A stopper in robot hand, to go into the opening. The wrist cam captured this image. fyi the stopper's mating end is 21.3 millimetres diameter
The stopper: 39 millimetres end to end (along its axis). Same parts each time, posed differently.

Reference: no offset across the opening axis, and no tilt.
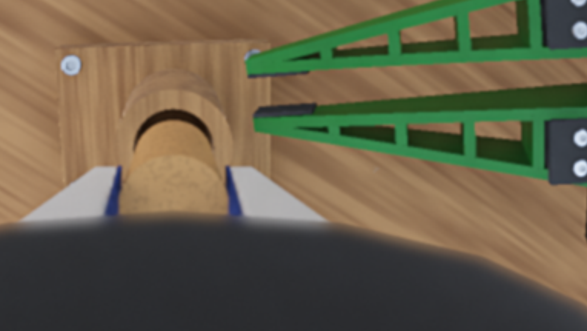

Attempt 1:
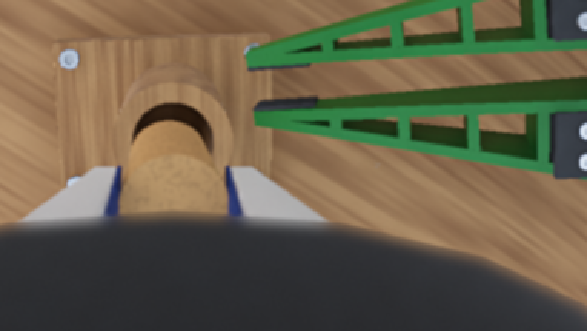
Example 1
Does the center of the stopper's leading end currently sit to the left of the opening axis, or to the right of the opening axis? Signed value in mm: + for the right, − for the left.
-1.0
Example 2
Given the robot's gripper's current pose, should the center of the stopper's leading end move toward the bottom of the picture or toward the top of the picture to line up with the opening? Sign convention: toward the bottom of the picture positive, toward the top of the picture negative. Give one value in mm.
-2.4
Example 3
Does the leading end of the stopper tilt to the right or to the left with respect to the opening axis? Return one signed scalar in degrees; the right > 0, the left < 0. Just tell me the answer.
-2
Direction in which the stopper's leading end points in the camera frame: [-0.04, -0.22, 0.98]
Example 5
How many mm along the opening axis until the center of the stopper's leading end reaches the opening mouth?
Can't tell exactly when looking along the axis: about 0 to 18 mm. A look from the side would help.
